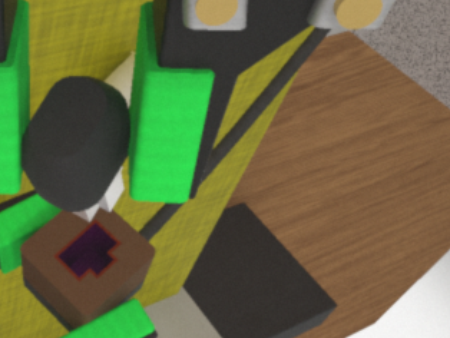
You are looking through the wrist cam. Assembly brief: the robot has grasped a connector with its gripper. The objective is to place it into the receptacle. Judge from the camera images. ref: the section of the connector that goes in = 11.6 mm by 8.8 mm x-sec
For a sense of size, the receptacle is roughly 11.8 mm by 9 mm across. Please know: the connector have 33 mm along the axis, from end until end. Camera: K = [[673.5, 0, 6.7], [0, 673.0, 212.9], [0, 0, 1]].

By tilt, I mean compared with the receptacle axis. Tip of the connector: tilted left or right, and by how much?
Right by 7.6°

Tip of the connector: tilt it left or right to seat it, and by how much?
Left by 7.6°

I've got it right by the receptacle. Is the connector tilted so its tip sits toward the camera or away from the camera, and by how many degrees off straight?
Tip away from the camera, 10.7°

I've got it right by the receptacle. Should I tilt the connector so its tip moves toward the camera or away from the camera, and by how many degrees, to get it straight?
Tip toward the camera, 10.7°

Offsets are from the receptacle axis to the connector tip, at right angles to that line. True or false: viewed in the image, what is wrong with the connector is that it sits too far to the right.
False

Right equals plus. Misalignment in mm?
-1.2 mm

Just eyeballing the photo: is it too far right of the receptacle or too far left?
It's too far left.

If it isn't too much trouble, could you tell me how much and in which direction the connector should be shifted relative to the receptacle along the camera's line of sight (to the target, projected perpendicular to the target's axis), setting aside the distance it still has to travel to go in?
0.8 mm toward the camera

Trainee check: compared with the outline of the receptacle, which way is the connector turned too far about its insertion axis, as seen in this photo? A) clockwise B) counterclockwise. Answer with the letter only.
B

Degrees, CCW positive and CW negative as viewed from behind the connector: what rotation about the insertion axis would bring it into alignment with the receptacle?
-14.2°
